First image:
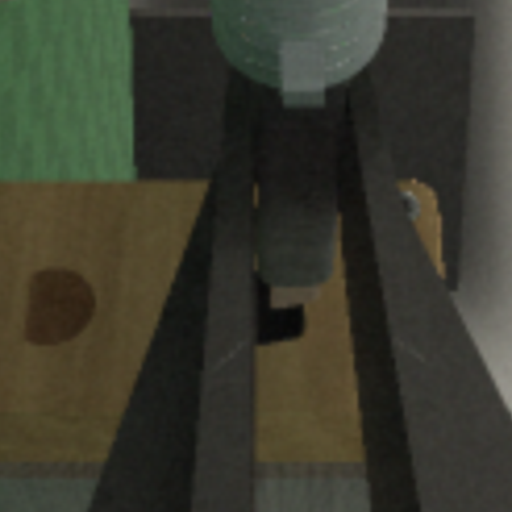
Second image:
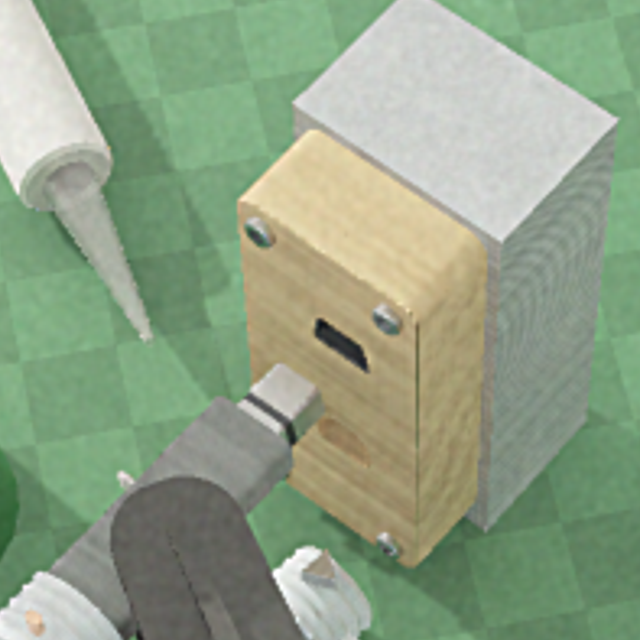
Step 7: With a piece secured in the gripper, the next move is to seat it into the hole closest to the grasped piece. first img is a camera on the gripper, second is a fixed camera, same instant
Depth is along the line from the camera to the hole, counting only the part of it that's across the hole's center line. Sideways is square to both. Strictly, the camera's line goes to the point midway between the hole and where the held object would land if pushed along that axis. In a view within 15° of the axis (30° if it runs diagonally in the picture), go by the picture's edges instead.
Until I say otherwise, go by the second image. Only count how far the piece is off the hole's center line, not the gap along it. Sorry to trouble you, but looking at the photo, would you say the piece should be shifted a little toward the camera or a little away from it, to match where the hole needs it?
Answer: away
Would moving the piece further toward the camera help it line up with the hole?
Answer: No
